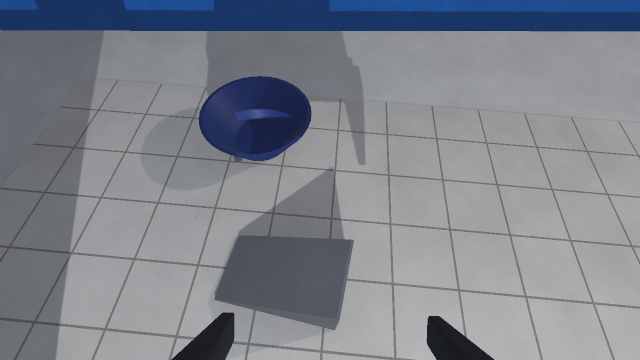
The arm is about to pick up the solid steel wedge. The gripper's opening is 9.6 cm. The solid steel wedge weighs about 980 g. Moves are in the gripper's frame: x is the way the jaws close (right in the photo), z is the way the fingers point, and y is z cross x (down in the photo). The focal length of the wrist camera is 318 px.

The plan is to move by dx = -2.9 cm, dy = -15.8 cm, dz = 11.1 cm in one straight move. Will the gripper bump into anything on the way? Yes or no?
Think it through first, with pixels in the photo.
Path of the gripper's tip: (331, 328) to (295, 72)
Height above the table: 8.5 cm to 8.5 cm
Nothing is in the way.
Answer: No
